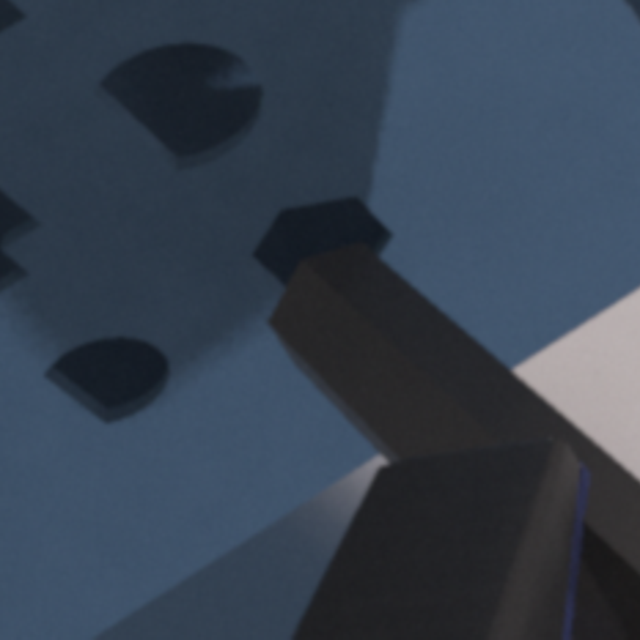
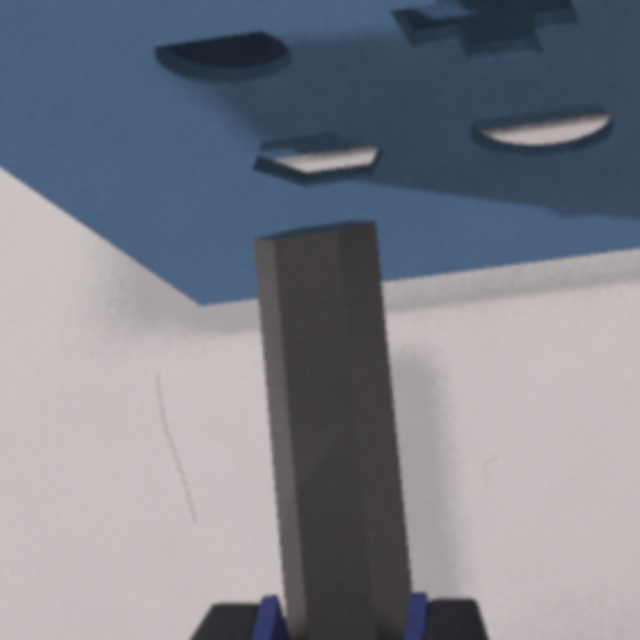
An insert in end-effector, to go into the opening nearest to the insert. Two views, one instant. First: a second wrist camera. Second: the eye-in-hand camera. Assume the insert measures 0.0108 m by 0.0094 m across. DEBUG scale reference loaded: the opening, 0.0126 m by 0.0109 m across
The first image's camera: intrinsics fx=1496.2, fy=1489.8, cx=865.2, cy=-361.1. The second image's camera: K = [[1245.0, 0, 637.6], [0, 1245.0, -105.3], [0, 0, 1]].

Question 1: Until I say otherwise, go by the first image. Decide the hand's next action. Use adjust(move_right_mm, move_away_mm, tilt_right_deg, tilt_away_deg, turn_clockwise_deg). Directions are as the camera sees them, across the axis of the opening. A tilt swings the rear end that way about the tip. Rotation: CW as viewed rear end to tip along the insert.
adjust(-0.3, 0.2, -23, 14, -10)
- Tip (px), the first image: (328, 302)
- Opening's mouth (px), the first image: (321, 249)
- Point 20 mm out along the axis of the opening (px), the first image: (335, 436)
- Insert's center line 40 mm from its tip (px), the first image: (600, 559)
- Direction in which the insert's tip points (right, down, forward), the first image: [-0.71, -0.13, 0.69]
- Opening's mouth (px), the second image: (318, 160)
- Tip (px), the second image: (314, 229)
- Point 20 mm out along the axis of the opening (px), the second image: (302, 386)
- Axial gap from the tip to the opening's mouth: 6.5 mm
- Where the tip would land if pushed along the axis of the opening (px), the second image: (319, 162)
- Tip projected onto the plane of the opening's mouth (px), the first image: (324, 247)

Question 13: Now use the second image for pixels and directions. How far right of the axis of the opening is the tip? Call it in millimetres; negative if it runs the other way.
0.1

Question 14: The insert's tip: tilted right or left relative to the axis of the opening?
Left

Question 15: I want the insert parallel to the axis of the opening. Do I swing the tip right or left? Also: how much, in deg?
Right, 9°
